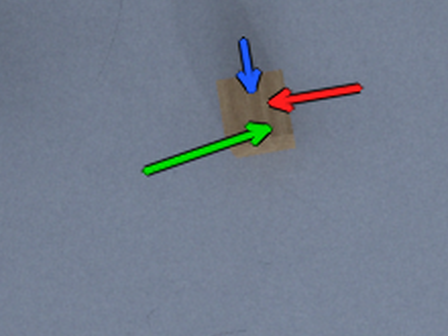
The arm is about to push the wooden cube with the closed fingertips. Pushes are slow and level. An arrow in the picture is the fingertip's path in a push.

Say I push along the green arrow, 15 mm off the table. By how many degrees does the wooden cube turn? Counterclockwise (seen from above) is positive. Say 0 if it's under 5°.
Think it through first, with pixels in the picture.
The push goes from (146, 170) to (267, 128).
In the picture, it goes mostly right.
The center of mass is at (258, 116).
The push's line passes below the center of mass.
Pushing right, below the center of mass, turns it counterclockwise.
Answer: 29
